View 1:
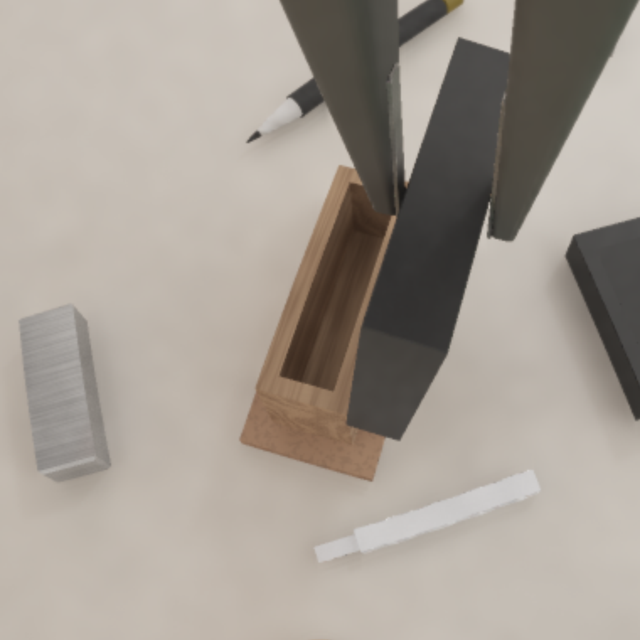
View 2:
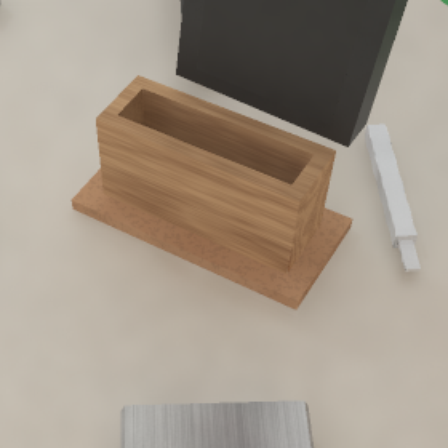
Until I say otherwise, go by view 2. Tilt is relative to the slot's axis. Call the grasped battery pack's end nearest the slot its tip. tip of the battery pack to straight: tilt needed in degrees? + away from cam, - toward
+4°

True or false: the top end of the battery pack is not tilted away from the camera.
False

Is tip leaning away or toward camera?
toward

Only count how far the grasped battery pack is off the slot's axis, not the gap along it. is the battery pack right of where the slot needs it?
yes

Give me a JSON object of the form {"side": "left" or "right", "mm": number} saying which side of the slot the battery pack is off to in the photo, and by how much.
{"side": "right", "mm": 16.3}

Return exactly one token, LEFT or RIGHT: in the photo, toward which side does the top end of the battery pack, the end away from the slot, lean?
RIGHT

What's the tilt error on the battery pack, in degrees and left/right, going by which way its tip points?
5° left

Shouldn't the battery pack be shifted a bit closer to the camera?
Yes

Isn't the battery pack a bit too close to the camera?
No

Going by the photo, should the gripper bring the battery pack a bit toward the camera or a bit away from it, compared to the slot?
A bit toward the camera, 14.5 mm.
